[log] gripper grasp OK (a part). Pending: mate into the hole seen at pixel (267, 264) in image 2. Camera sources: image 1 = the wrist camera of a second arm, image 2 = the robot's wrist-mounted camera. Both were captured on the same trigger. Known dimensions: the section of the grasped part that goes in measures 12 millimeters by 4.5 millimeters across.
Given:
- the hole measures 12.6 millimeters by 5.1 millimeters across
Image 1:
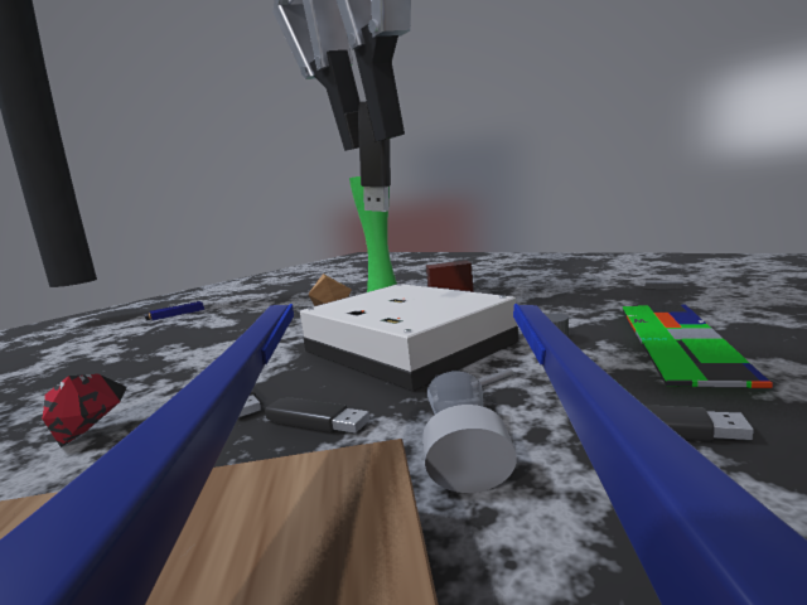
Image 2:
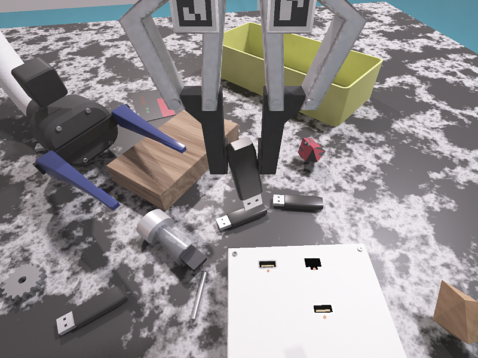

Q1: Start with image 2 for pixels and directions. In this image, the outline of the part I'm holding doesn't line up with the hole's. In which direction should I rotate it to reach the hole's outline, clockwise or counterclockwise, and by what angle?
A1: Clockwise, 20°.

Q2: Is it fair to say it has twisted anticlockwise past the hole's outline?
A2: Yes

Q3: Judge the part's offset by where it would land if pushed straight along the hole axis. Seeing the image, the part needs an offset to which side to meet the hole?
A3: The right

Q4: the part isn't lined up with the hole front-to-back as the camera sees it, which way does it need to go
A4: forward, toward the camera

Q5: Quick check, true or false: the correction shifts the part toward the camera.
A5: True

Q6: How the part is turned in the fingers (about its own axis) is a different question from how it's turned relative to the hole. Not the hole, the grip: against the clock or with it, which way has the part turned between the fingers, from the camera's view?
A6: against

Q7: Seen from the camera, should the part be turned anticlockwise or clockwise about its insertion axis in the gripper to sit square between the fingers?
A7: Clockwise

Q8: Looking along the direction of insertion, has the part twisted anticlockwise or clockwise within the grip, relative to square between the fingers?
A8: anticlockwise

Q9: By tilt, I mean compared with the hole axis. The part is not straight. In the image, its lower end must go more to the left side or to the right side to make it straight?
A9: left

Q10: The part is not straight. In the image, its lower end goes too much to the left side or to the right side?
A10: right
